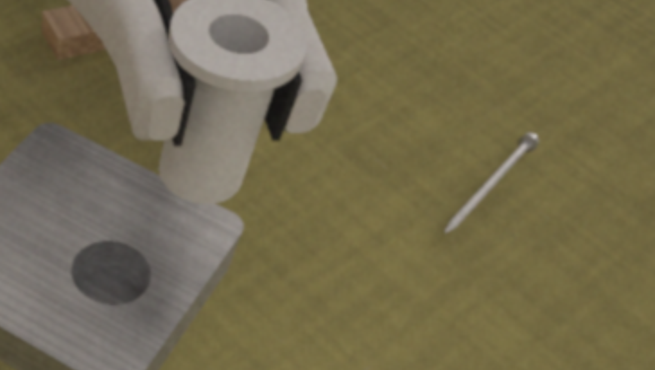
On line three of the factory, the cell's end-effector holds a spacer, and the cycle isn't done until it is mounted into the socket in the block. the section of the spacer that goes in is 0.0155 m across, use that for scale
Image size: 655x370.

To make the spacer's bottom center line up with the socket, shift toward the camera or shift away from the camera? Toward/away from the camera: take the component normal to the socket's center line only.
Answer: Toward

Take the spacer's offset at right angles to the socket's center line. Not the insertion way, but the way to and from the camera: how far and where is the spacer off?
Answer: 13.6 mm too far from the camera

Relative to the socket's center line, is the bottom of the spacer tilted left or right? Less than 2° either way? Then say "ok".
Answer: ok

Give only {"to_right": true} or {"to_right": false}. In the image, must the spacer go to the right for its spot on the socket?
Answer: {"to_right": false}

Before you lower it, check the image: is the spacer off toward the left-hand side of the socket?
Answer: No

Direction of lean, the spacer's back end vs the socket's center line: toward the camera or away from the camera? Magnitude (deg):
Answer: 0°

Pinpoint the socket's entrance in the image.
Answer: (111, 272)

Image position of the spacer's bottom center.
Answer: (200, 172)

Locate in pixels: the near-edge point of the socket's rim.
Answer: (103, 303)

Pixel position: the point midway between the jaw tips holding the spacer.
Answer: (236, 115)

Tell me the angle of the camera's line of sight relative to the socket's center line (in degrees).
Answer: 39°

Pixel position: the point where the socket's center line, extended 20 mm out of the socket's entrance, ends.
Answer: (123, 199)

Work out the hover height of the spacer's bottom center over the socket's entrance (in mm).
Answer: 17.0 mm

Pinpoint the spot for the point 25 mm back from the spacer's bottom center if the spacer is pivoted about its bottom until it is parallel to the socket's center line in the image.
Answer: (233, 53)

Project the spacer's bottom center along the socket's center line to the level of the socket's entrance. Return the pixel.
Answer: (183, 234)
